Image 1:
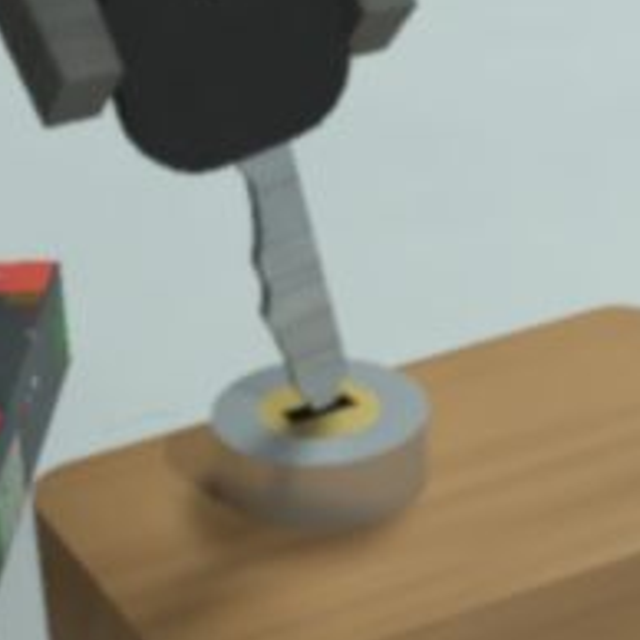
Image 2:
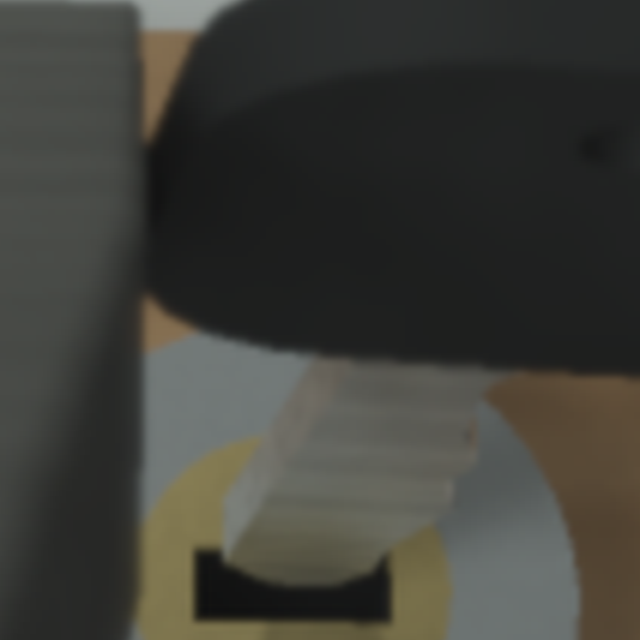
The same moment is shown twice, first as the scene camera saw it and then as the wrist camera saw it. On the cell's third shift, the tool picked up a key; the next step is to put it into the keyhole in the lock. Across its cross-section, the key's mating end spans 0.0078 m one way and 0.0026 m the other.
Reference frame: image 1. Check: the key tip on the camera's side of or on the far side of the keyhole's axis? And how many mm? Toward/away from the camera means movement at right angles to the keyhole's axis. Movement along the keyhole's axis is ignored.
camera's side, 0.9 mm
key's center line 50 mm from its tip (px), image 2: [618, 123]
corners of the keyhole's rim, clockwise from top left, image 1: [278, 412], [345, 393], [359, 405], [292, 425]
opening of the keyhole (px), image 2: [291, 585]
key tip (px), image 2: [300, 555]
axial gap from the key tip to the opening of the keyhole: 1.3 mm
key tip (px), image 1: [319, 402]

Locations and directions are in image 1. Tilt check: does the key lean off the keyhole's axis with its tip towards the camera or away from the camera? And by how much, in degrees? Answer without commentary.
towards, 2.3°
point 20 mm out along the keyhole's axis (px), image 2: [316, 389]
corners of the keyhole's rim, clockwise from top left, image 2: [192, 546], [389, 548], [393, 624], [192, 622]

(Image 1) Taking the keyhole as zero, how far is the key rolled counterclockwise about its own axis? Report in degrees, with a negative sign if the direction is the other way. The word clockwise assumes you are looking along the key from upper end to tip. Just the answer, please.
0.0
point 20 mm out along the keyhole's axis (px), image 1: [310, 250]
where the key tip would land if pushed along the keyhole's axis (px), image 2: [298, 567]
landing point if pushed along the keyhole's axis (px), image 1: [319, 412]
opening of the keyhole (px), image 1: [319, 408]

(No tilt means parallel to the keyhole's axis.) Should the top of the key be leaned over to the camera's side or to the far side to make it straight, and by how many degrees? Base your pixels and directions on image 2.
To the far side, 5.4 degrees.
